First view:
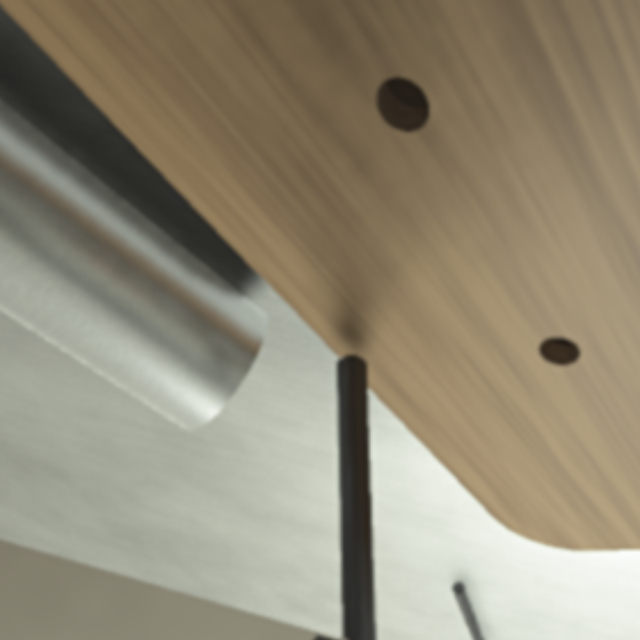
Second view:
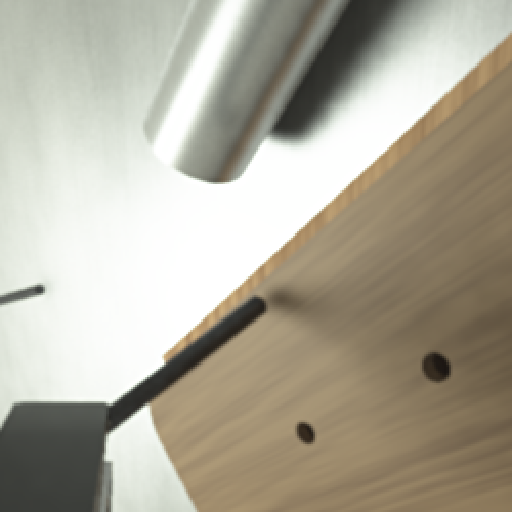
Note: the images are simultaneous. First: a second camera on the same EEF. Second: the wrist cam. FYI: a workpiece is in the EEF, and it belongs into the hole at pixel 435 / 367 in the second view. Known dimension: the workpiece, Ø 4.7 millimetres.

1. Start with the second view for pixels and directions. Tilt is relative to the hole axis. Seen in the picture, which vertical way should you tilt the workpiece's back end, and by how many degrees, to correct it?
Up, 14°

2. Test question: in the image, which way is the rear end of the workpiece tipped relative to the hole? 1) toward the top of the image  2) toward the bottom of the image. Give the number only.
2

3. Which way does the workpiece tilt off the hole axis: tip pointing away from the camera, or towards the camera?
Towards

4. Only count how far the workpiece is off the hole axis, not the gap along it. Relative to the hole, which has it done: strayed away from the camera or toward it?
away

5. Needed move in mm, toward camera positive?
31.1 mm
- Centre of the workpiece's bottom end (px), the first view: [351, 359]
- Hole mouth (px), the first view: [402, 105]
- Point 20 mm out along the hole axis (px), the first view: [343, 255]
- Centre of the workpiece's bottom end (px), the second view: [261, 302]
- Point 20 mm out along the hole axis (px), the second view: [369, 404]
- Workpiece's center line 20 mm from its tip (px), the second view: [194, 354]
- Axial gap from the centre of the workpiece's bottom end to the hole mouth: 2.1 mm
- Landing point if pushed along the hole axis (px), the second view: [268, 300]
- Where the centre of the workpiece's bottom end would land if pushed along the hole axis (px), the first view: [355, 348]
